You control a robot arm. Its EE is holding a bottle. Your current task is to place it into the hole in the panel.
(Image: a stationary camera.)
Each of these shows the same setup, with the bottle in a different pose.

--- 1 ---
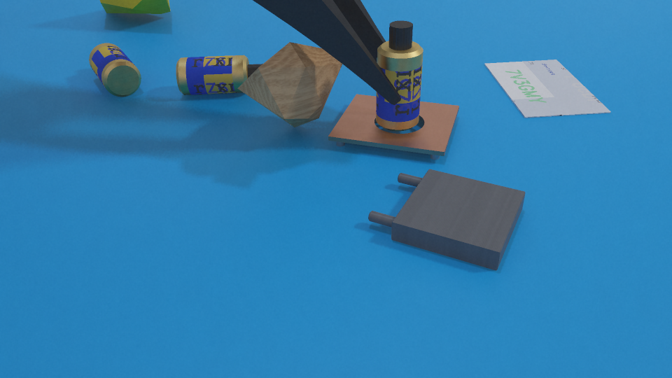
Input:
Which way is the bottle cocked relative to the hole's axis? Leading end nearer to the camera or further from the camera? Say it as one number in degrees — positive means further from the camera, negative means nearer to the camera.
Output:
0

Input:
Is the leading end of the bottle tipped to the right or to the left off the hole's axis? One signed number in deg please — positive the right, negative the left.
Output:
0
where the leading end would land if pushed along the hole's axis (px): (397, 122)
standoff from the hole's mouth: 0 mm

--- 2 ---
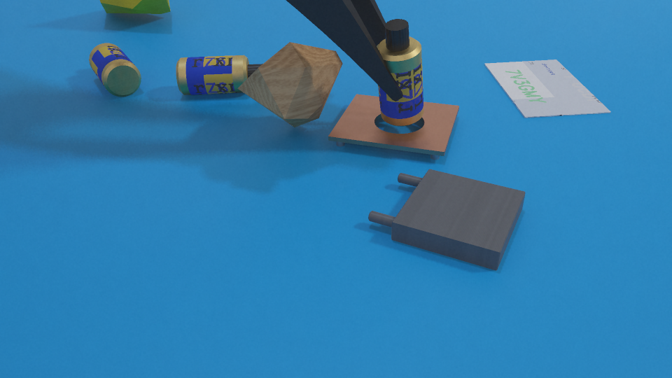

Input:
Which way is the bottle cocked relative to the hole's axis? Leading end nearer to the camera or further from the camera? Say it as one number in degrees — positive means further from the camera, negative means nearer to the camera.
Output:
+10

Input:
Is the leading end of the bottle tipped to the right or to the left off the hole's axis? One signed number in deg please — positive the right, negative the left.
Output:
+5
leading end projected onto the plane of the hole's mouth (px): (402, 120)
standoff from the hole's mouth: 3 mm

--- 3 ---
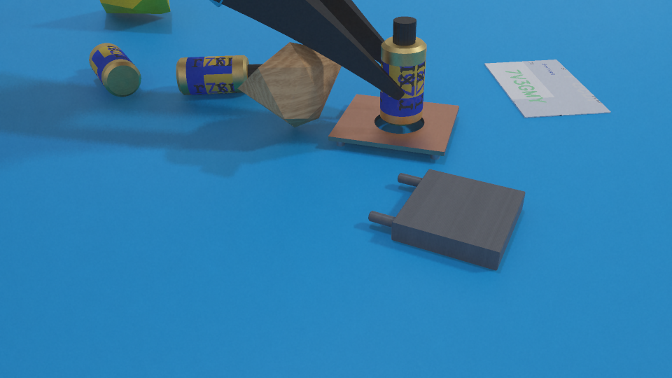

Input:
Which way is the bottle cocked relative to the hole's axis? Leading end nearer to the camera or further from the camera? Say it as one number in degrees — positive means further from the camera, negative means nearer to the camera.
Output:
0

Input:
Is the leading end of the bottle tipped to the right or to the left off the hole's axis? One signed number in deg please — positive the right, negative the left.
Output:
0
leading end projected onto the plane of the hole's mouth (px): (400, 118)
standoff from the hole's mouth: 1 mm

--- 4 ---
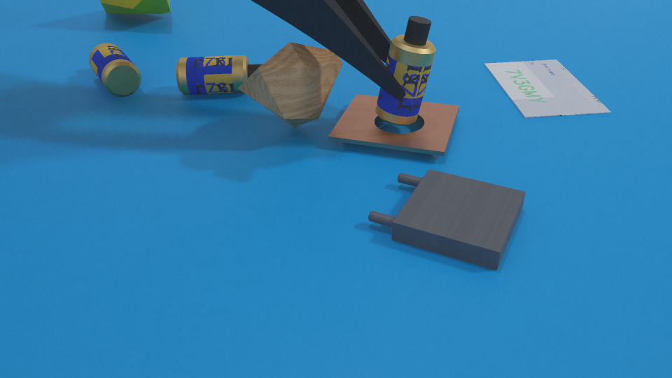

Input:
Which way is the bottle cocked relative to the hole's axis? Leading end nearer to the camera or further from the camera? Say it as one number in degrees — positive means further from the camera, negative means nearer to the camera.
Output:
-2

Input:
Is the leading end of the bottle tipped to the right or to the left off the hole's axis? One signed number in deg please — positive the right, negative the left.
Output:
-11
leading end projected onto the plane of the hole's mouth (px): (395, 120)
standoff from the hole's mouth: 2 mm

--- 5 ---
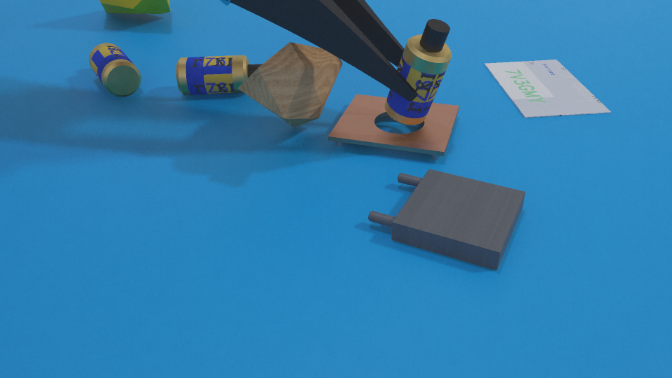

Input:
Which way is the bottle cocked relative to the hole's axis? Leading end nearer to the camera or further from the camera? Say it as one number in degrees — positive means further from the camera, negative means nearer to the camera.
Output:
+10

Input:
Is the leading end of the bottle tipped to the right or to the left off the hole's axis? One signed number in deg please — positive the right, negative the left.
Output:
-15
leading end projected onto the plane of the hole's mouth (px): (403, 122)
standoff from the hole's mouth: 6 mm

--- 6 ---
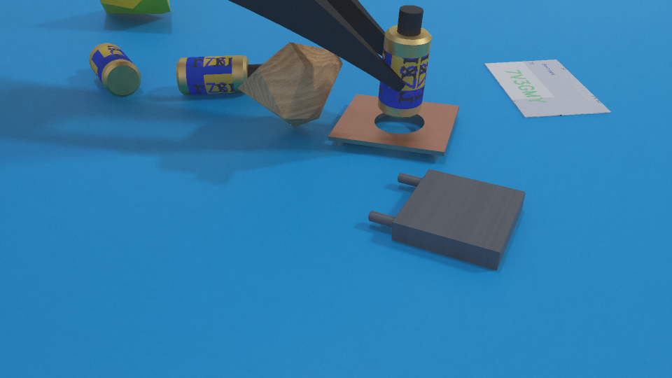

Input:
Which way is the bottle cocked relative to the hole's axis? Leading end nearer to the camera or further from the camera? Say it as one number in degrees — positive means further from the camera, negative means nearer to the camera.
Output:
+3

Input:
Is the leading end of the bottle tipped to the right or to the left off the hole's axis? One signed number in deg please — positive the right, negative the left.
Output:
-4
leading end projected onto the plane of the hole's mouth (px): (398, 123)
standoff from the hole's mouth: 9 mm
